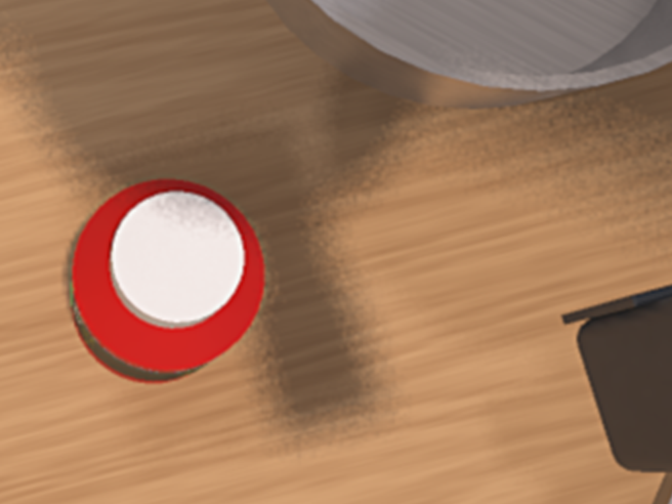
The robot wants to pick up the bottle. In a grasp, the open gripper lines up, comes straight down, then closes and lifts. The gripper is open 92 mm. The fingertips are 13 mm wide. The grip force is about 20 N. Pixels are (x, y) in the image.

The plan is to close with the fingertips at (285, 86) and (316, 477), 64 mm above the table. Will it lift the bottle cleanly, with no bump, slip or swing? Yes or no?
No
